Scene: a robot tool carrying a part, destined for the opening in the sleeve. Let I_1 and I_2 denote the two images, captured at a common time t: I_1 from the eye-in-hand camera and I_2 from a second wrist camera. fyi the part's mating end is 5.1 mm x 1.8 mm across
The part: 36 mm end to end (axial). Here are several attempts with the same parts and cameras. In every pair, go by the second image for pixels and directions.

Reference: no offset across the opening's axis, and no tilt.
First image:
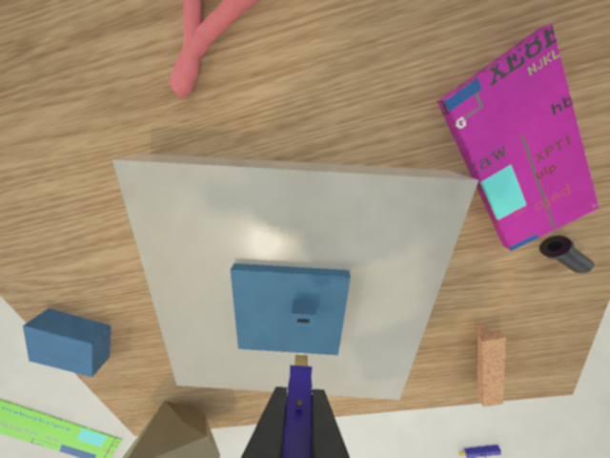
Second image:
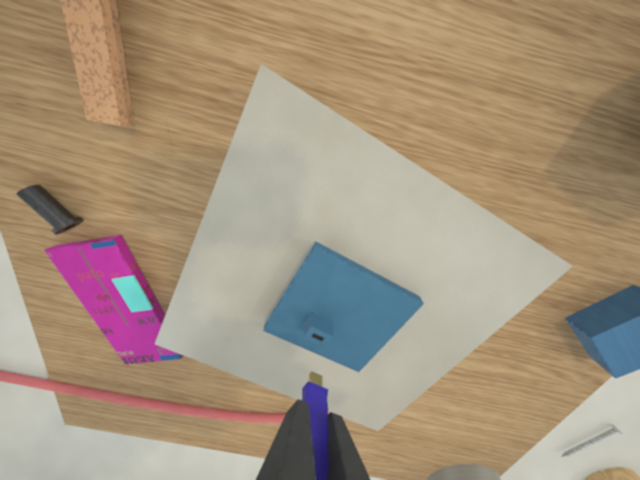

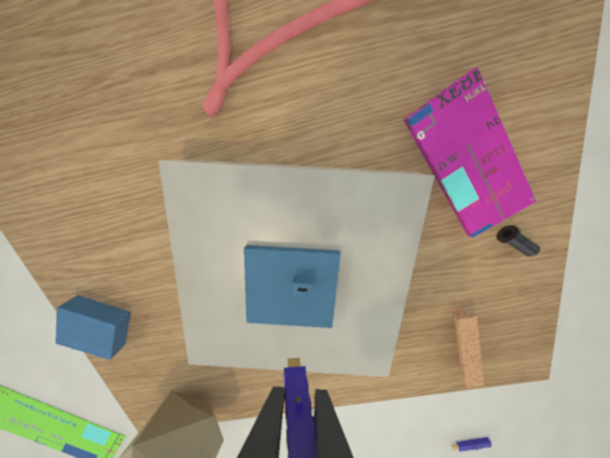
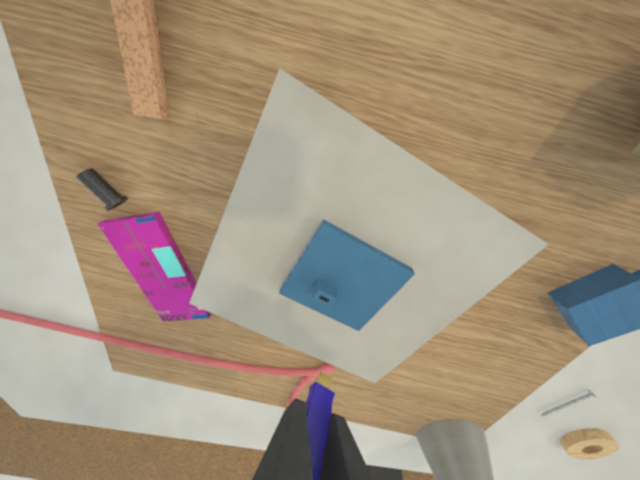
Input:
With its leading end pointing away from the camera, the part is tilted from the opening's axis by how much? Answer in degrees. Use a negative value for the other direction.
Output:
2

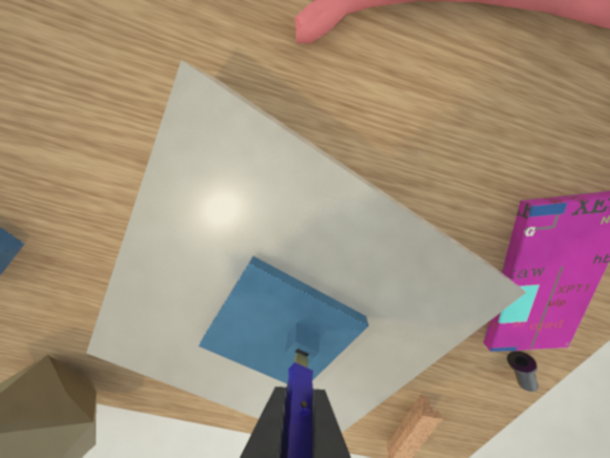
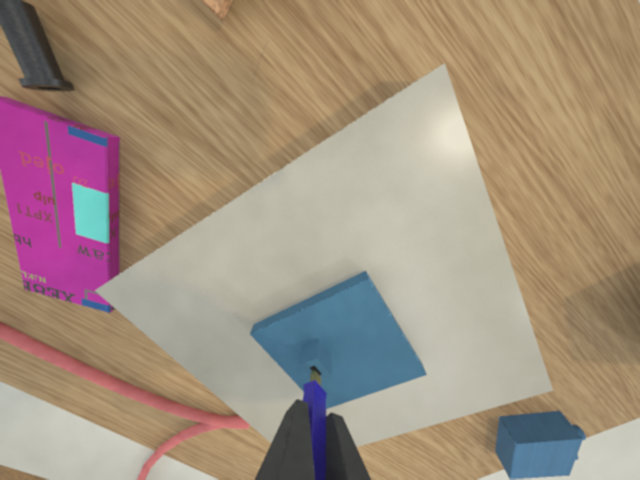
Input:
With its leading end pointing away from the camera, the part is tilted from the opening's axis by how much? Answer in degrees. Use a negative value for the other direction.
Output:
0

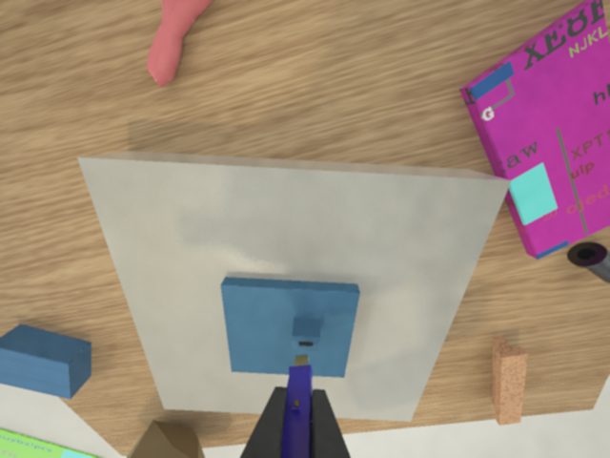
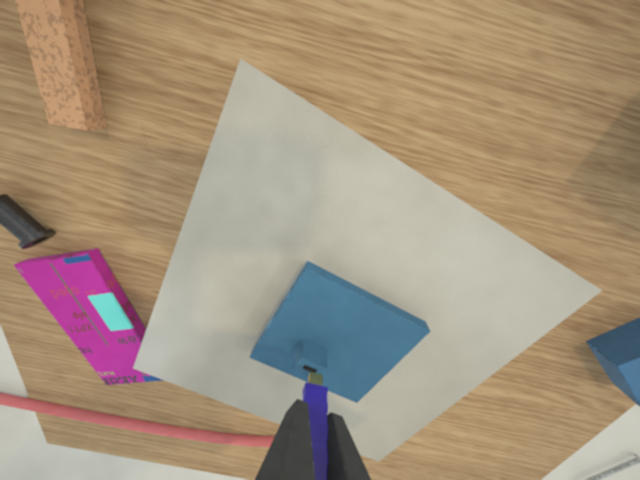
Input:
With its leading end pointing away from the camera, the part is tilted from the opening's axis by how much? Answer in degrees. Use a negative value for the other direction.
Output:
0

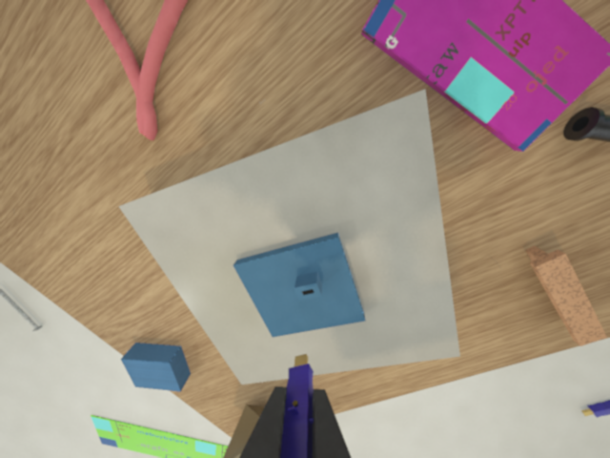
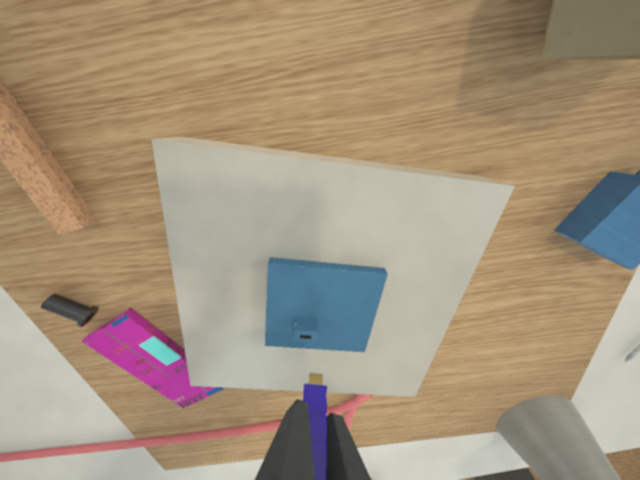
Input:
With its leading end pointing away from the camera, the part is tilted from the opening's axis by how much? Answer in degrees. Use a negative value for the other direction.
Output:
1
